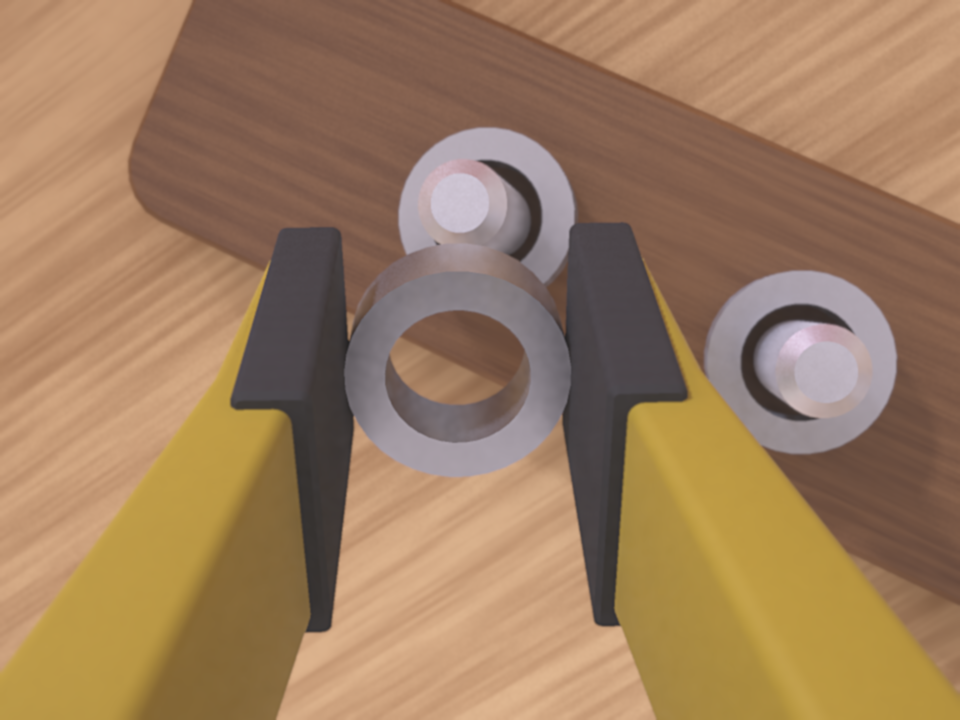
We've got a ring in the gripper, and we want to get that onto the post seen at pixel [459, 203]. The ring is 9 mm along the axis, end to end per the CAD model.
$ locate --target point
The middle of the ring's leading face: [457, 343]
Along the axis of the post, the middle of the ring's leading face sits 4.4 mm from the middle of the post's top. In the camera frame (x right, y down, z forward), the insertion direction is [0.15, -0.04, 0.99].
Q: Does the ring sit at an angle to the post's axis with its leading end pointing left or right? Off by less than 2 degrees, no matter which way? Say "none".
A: Left

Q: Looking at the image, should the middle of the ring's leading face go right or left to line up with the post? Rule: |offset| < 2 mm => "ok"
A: ok

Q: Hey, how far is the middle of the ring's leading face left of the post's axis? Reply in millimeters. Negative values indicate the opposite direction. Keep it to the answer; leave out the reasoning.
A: 0
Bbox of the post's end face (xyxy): [430, 173, 489, 232]
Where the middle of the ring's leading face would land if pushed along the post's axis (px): [463, 341]

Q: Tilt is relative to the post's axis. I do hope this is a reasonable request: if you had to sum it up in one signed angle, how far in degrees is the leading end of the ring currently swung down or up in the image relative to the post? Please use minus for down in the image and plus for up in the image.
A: +21°

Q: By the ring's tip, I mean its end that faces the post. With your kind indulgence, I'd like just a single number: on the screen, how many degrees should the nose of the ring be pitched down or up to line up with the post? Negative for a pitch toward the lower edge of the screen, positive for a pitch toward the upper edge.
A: -21°

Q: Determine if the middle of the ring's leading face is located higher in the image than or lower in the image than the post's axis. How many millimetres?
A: Lower, 15 mm
